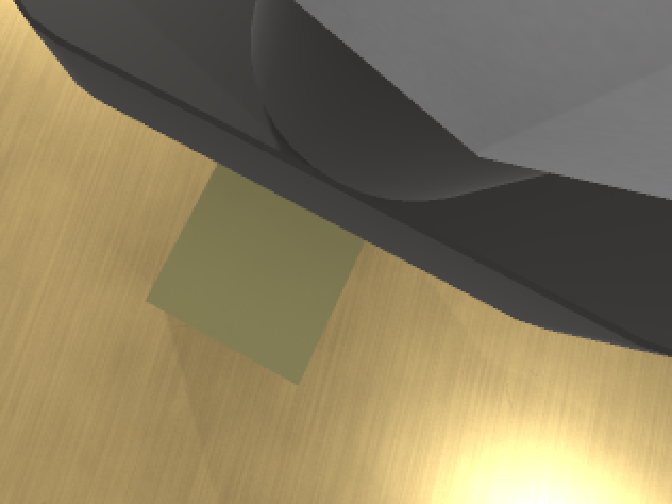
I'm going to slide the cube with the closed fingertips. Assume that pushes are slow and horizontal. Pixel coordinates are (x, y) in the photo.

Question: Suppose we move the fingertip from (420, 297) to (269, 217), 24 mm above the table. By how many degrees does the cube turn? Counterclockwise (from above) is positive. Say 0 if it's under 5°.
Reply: 23
